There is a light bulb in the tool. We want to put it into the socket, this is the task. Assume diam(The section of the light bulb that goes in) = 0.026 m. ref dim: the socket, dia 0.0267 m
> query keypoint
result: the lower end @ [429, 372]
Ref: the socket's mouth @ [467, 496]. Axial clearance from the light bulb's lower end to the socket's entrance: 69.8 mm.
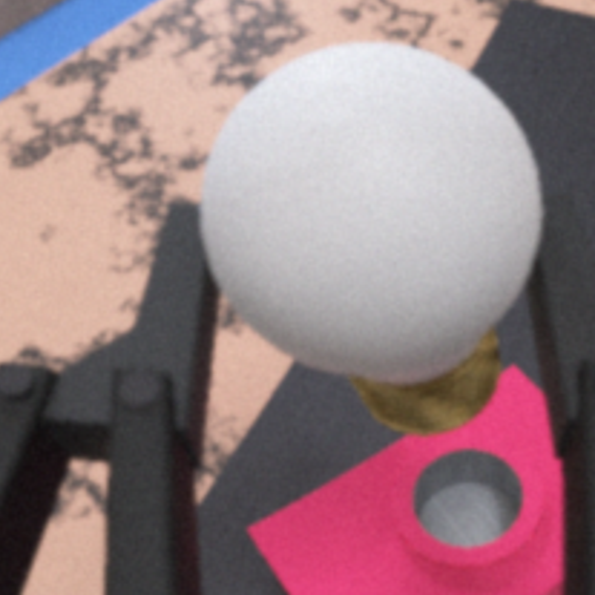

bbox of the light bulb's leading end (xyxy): [364, 315, 496, 433]
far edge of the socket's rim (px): [465, 448]
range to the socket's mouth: 22.9 cm
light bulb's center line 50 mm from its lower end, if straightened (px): [414, 204]
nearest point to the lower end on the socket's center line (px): [466, 370]
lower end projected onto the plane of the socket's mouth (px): [441, 498]
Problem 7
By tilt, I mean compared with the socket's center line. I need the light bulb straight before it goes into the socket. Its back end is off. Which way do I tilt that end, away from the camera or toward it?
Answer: Away from the camera.
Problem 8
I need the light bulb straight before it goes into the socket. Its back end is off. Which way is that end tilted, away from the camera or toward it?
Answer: Toward the camera.
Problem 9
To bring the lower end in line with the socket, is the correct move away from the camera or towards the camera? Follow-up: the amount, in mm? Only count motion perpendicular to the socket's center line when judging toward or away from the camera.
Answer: 0.0 mm
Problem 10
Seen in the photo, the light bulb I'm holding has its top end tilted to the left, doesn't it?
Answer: Yes
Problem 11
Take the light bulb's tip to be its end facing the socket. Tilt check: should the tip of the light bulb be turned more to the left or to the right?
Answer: left
